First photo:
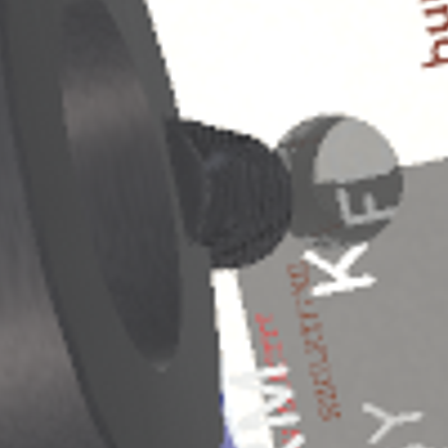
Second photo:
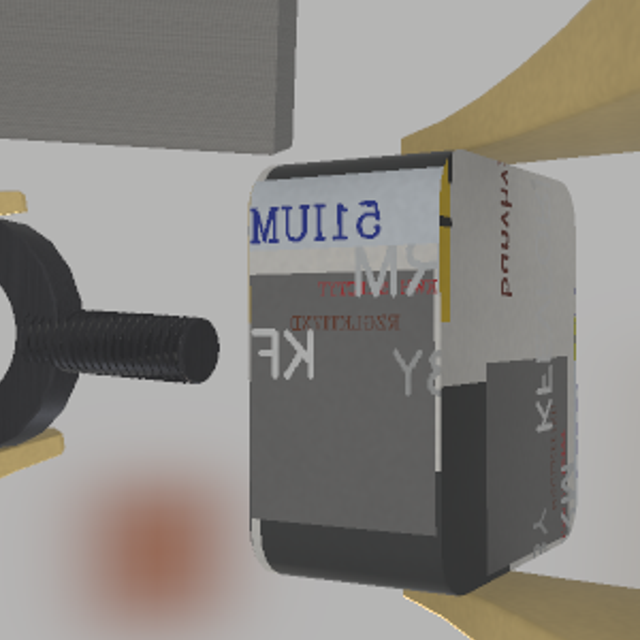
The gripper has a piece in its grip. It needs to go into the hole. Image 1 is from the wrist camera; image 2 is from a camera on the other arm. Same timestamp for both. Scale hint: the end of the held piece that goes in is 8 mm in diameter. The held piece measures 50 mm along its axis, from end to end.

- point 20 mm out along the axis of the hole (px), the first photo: [270, 197]
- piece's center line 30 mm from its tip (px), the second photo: [7, 335]
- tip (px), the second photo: [201, 351]
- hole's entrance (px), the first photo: [333, 181]
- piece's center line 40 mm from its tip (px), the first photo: [34, 183]
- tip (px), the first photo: [227, 200]

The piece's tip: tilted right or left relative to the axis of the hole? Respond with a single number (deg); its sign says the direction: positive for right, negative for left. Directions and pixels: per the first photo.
-2

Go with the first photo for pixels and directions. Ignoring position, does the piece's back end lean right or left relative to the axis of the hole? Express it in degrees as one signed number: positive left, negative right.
-2

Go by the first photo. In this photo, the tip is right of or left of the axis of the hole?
left

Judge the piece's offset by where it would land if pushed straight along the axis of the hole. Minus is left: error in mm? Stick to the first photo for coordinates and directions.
-2 mm
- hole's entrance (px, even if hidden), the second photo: [370, 356]
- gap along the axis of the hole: 24 mm

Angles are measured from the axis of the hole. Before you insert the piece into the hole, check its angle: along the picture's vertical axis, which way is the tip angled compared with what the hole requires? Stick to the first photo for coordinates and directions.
Down

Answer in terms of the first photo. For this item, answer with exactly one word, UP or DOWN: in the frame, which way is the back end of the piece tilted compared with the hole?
UP
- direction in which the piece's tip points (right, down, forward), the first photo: [0.31, 0.06, 0.95]
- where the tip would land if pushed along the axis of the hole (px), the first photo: [307, 181]
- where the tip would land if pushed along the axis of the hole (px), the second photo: [378, 352]

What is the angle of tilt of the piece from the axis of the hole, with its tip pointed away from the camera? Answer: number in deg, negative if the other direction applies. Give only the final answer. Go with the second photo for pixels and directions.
3
